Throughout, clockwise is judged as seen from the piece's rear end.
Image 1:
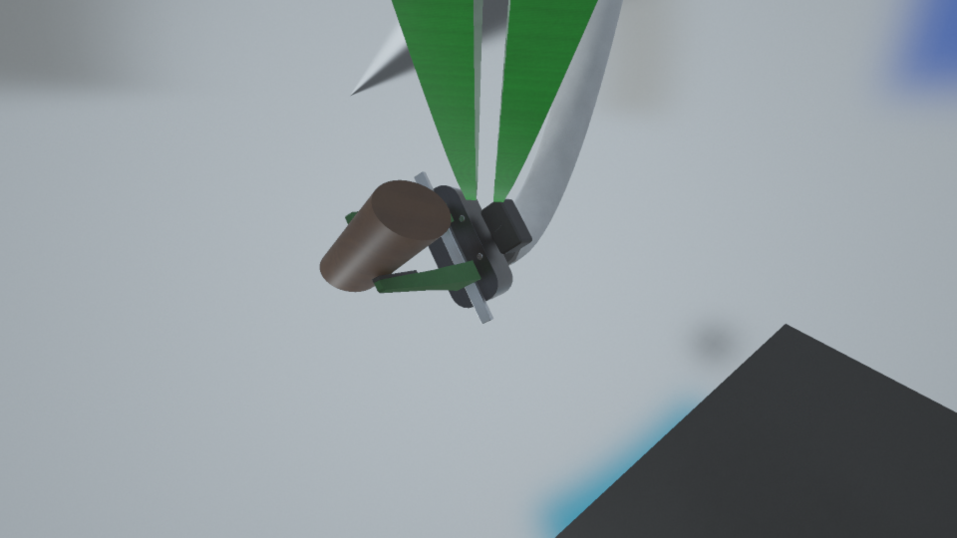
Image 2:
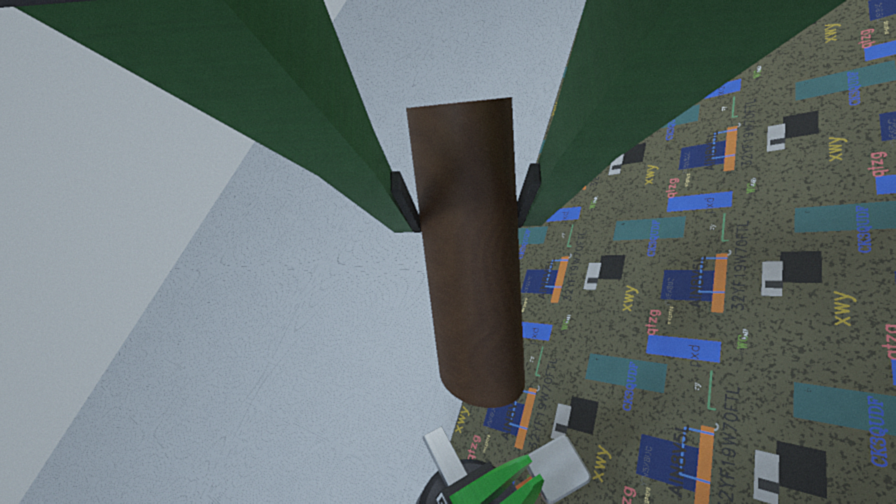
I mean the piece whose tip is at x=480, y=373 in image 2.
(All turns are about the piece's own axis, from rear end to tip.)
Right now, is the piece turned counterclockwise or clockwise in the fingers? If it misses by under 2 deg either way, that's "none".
counterclockwise
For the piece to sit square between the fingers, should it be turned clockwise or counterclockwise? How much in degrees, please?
clockwise, 26 deg
